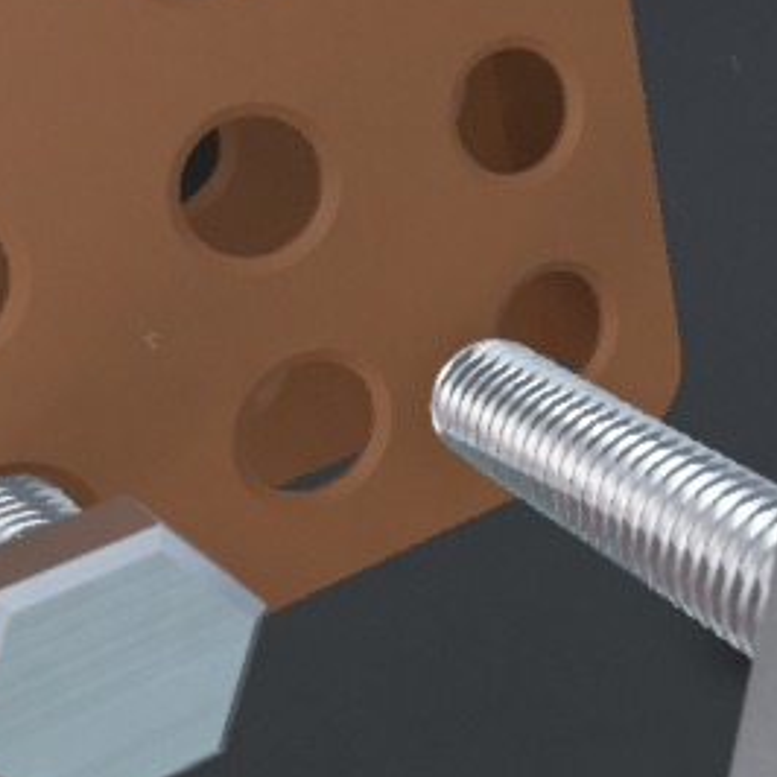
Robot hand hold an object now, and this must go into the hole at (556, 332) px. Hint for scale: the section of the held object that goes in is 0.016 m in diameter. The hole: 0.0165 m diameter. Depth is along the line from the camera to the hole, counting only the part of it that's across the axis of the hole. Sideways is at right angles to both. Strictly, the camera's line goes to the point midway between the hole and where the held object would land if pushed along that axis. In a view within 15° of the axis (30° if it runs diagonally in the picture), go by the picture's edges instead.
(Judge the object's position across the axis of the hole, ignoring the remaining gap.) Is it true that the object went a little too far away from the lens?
No
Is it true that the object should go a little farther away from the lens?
Yes
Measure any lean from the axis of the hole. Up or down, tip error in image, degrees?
Up 2°
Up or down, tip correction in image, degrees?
Down 2°
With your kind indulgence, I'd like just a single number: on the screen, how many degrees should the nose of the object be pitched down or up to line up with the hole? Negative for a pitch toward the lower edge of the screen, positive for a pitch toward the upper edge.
-2°
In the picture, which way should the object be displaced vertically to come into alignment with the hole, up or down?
Up
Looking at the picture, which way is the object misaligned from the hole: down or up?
Down
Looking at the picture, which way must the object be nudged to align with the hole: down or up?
Up
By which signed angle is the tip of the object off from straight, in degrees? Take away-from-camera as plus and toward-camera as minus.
+2°
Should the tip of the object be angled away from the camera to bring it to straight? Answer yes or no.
no
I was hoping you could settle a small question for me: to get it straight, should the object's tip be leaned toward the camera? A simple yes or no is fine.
Yes
